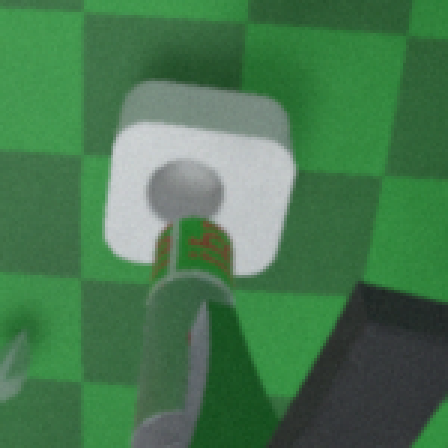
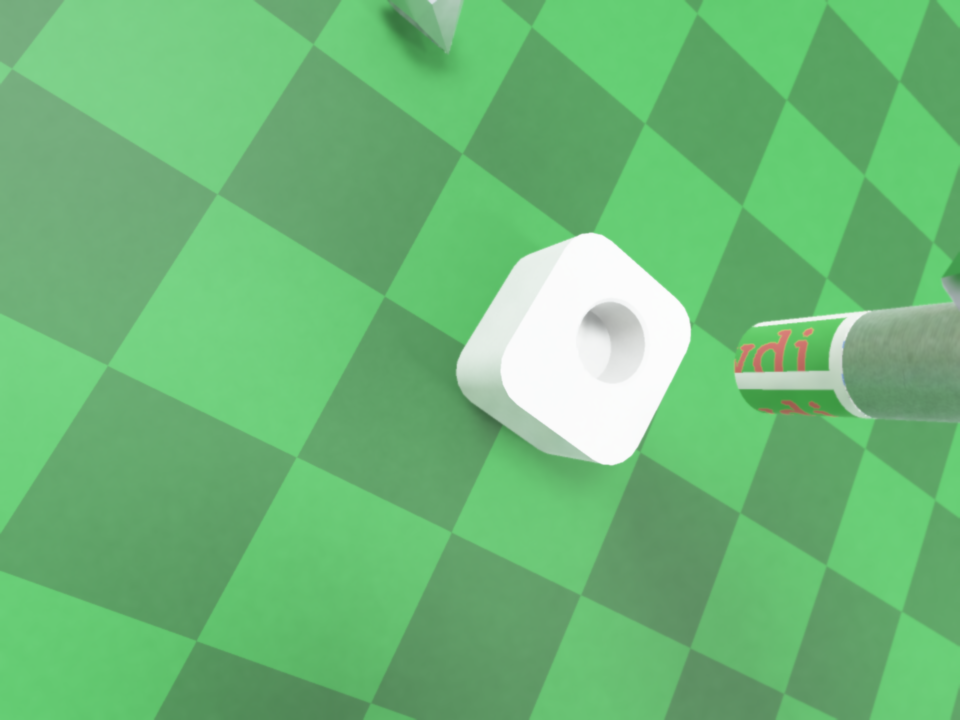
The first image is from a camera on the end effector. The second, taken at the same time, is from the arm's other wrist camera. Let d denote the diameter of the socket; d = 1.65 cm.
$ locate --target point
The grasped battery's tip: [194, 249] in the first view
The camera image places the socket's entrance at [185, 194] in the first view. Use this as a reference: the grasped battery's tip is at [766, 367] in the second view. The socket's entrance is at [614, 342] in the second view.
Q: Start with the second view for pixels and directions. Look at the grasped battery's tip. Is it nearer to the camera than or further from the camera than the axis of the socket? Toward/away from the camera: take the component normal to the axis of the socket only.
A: Further

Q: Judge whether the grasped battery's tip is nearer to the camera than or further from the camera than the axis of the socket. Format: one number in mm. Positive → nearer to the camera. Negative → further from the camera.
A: -5.5

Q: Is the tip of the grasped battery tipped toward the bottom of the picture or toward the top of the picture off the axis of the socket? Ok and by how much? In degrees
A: 0°

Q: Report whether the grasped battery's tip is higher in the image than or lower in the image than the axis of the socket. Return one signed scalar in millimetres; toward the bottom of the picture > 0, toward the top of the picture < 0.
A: 6.1

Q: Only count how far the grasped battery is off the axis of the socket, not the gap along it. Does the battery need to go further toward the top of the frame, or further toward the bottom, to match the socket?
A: Further toward the top

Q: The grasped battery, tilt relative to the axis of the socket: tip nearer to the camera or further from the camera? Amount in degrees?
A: 0°
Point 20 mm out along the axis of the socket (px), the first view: [182, 247]
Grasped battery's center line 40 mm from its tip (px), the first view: [185, 400]
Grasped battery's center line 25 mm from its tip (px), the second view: [930, 363]
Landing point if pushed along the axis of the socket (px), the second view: [638, 371]
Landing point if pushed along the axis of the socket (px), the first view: [198, 163]

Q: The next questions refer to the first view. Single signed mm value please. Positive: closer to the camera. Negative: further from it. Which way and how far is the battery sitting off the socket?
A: 7.9

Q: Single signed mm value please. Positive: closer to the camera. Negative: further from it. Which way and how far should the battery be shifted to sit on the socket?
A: -7.9
